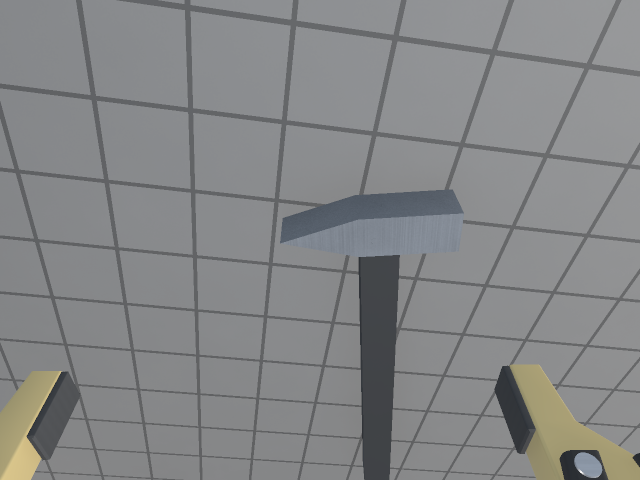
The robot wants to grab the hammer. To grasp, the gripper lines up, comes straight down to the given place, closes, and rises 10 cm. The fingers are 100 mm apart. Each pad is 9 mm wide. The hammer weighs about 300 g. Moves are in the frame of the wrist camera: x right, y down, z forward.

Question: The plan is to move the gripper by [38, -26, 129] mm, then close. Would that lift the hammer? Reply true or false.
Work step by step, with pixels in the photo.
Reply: Open fingertips: [280, 255] and [474, 253]
Their height above the table: 11 mm
Way in: clear.
The fingers overlap it by 6 mm from their tips.
Width at the pads: 19 mm
Once gripped, the pads press on it head-on.
Weight: about 300 g
Center of mass: [383, 255], 2 mm horizontally from the middle of where it's gripped
The pads can hold that.
Answer: true

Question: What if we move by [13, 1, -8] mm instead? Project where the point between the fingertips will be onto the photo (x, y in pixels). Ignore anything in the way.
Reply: [344, 396]

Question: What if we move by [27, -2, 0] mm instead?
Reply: [399, 373]

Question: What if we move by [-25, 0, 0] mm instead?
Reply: [180, 380]

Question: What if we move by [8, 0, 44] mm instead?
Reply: [320, 339]
